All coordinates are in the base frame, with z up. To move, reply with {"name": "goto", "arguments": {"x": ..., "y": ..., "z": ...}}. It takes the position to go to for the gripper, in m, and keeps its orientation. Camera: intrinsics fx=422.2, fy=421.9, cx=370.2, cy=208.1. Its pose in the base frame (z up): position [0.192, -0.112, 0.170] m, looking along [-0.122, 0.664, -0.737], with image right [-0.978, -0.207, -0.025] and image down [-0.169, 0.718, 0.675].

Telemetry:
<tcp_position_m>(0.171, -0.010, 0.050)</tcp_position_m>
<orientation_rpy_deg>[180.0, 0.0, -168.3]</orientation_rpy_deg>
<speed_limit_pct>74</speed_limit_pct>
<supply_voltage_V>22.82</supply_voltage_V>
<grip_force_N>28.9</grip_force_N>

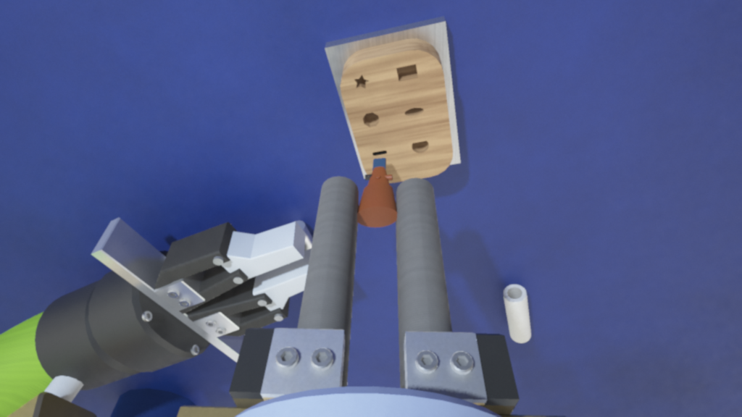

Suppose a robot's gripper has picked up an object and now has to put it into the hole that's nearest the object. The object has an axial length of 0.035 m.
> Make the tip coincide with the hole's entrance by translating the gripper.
{"name": "goto", "arguments": {"x": 0.171, "y": -0.010, "z": 0.046}}
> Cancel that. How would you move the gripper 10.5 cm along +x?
{"name": "goto", "arguments": {"x": 0.276, "y": -0.010, "z": 0.050}}
